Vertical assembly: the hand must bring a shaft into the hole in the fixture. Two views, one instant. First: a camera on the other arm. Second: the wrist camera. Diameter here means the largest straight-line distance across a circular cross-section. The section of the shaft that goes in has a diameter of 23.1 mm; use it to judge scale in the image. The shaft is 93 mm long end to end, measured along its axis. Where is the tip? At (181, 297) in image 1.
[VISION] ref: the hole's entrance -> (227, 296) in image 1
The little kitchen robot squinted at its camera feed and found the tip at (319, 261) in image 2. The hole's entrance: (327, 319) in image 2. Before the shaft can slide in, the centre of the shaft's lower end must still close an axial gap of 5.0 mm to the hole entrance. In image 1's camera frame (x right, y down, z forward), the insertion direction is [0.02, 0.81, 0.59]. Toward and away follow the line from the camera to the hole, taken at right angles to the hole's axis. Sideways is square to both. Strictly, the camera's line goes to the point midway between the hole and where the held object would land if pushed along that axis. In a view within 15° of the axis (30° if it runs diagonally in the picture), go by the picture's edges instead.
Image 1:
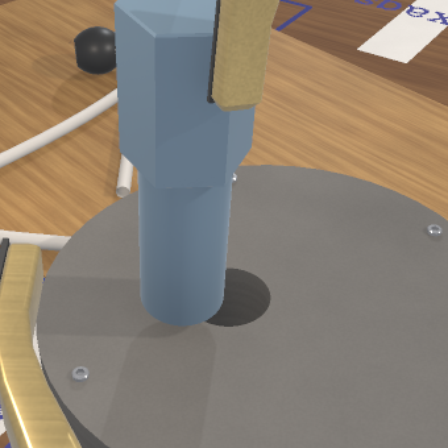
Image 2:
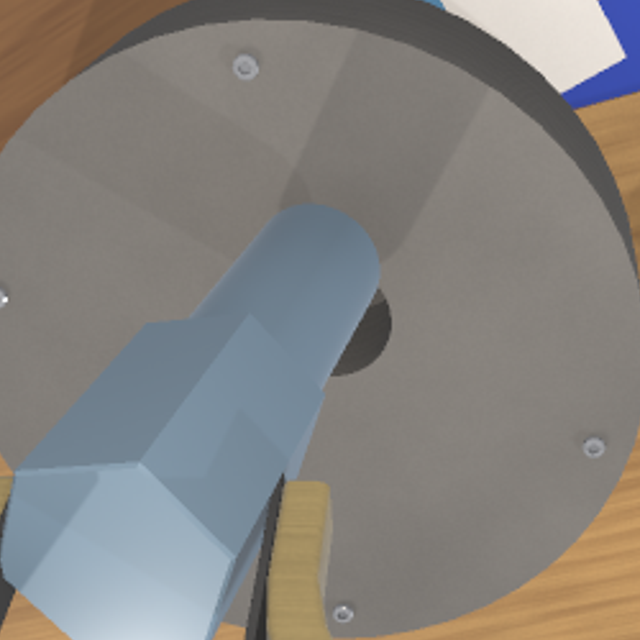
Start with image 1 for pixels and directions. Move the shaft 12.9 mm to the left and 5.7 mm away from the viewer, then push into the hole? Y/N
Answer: No. That move goes the wrong way. Tilt the shaft's back end 2 degrees to the left and 6 degrees away from the viewer, pivoting on its tip. Move the shaft 12.9 mm to the right and 5.7 mm away from the viewer. Then push it straight in.
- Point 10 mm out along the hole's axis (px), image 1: (227, 269)
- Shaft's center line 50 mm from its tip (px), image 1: (185, 158)
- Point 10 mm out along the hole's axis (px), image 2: (319, 343)
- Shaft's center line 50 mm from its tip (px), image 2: (229, 393)
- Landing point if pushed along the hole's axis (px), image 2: (324, 250)
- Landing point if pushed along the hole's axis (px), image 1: (182, 310)
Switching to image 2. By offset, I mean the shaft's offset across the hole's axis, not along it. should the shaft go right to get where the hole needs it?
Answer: yes
